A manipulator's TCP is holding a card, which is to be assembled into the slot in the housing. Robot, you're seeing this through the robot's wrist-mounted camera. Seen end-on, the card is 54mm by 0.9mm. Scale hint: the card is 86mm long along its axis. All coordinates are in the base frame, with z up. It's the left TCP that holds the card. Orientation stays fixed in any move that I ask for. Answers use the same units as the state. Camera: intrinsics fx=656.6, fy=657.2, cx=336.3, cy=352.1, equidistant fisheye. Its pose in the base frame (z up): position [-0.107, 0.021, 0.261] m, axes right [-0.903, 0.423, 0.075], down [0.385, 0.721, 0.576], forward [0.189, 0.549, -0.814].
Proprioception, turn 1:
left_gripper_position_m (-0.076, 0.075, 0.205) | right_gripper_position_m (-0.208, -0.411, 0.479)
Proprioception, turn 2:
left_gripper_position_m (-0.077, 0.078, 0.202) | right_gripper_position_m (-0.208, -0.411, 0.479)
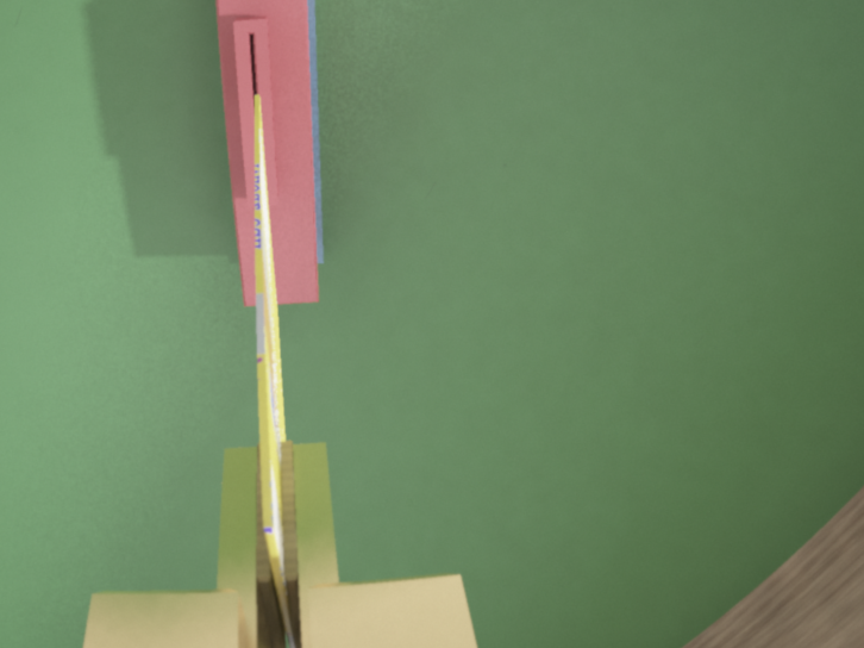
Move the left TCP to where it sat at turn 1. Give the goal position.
(-0.076, 0.075, 0.205)

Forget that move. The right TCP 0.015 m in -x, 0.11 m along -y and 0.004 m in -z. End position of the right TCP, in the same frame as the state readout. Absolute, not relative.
(-0.223, -0.521, 0.475)
